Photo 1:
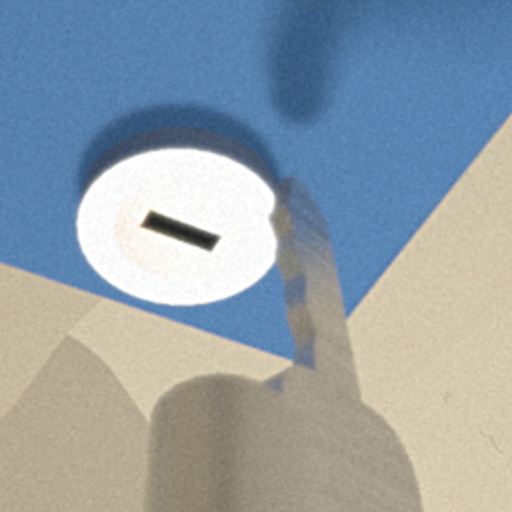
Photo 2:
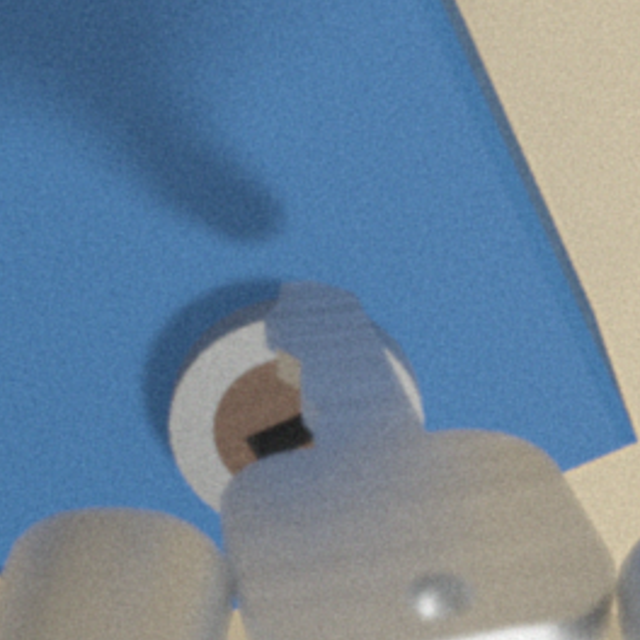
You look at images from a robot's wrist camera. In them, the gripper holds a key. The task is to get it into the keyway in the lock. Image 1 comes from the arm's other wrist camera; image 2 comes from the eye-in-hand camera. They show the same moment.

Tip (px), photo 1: (289, 185)
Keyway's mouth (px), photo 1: (181, 231)
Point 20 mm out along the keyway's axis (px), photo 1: (180, 376)
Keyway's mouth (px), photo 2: (297, 431)
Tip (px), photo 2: (297, 295)
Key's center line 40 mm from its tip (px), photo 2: (432, 601)
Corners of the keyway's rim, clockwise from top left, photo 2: (243, 437), (335, 397), (351, 425), (259, 464)
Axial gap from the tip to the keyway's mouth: 2.3 mm
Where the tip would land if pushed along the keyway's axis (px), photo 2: (296, 282)
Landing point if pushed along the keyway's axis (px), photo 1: (288, 170)
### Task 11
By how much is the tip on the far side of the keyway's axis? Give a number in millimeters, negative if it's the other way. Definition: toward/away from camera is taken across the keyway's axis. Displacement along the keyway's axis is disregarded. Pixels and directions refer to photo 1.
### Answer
-7.7
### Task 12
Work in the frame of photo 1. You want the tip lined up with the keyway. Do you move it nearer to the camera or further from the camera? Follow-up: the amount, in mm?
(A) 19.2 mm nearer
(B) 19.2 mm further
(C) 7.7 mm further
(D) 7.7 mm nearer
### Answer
C
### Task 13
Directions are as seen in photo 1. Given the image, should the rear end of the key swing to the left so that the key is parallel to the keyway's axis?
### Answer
Yes
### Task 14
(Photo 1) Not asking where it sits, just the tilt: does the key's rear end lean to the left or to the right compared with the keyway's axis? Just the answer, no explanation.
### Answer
Right
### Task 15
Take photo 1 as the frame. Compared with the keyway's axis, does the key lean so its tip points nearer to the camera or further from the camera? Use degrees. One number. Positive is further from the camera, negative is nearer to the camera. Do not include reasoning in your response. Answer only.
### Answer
-9
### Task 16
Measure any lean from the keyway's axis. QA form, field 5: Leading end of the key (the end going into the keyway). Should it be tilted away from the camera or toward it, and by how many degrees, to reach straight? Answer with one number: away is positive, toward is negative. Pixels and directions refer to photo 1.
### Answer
9°
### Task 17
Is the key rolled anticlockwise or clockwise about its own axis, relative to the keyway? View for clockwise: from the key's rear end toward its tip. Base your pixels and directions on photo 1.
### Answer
Clockwise
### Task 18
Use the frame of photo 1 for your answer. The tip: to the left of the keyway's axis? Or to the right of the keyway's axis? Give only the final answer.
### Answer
Right
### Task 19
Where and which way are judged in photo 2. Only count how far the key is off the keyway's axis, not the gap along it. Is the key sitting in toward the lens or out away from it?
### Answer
in
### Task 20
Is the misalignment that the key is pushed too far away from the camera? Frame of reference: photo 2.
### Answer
No
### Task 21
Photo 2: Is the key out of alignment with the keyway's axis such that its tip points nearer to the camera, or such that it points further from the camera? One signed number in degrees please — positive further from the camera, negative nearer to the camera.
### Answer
-1
